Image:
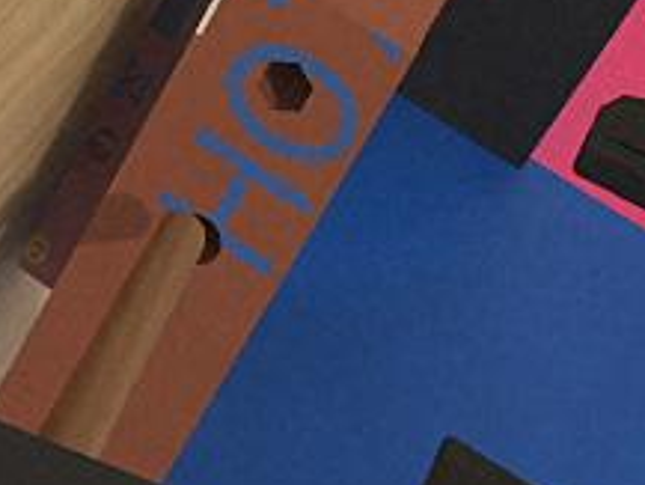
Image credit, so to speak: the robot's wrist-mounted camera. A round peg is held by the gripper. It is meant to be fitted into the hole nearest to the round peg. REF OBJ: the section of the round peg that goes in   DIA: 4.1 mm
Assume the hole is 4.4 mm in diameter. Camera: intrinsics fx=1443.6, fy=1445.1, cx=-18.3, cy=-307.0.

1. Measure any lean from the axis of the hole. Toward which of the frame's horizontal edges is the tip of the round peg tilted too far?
Toward the top edge
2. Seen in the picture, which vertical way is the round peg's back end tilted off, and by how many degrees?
Down, 6°
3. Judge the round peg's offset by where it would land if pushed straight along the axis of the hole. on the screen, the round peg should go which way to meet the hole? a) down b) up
a
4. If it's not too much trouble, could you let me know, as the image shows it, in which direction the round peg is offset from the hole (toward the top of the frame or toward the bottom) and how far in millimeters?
Toward the top of the frame, 2 mm
